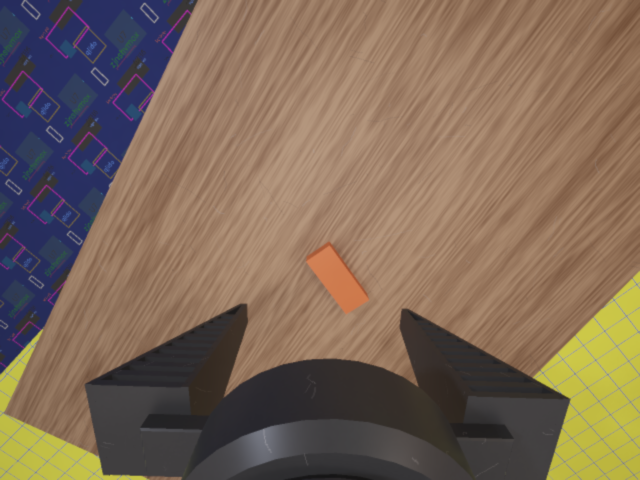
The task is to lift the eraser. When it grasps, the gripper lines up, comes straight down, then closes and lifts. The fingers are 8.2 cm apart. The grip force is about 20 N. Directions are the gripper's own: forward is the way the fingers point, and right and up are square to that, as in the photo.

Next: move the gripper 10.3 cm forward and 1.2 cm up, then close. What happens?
It slips out as the fingers close.

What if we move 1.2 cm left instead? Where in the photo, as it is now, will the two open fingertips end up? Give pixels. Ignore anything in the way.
(225, 312) and (378, 317)

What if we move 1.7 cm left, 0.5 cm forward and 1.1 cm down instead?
(220, 325) and (366, 330)

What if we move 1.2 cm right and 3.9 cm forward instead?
(279, 284) and (405, 288)

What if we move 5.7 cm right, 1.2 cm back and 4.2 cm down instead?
(350, 398) and (503, 402)

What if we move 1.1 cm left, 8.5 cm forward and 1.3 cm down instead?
(258, 274) and (359, 278)

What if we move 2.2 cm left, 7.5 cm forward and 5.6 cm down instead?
(243, 328) and (343, 331)

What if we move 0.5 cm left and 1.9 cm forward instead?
(246, 297) and (384, 301)
